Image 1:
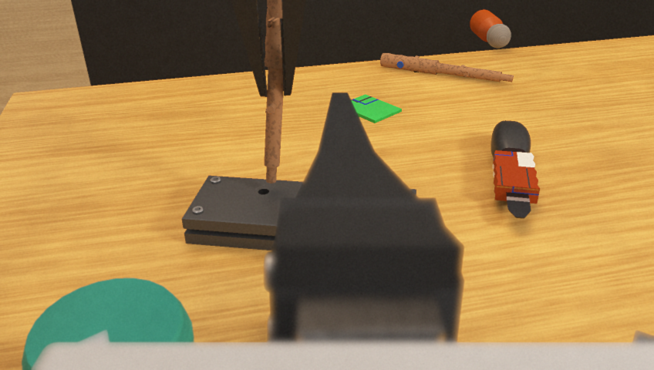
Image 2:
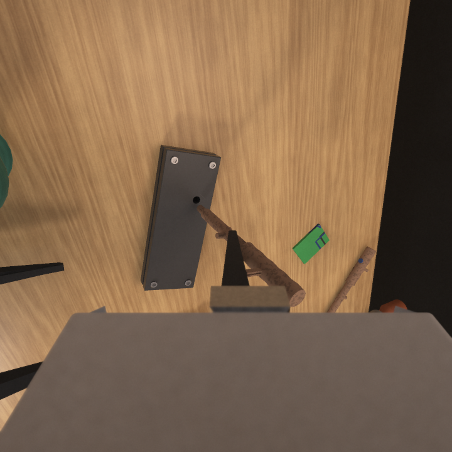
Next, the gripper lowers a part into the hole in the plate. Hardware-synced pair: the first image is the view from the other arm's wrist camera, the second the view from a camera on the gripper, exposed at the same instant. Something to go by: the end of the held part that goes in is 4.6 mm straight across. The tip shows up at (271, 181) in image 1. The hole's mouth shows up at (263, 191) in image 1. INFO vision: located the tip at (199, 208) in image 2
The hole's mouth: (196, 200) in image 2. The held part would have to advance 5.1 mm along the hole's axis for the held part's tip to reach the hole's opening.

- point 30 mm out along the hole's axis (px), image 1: (258, 131)
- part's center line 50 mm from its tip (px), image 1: (276, 70)
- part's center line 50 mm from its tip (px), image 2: (243, 248)
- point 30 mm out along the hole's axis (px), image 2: (214, 217)
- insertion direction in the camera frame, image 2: [-0.42, -0.40, 0.81]
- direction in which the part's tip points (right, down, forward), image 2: [-0.52, -0.47, 0.71]
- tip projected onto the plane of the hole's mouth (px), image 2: (196, 205)
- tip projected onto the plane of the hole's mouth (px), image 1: (271, 191)
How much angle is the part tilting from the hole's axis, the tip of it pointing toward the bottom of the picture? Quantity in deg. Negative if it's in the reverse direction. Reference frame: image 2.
-6.1
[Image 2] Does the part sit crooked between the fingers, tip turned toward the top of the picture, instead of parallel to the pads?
yes
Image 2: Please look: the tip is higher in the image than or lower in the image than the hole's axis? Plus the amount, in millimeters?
lower, 3.7 mm
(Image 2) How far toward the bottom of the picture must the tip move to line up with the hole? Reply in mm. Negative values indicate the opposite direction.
-3.7
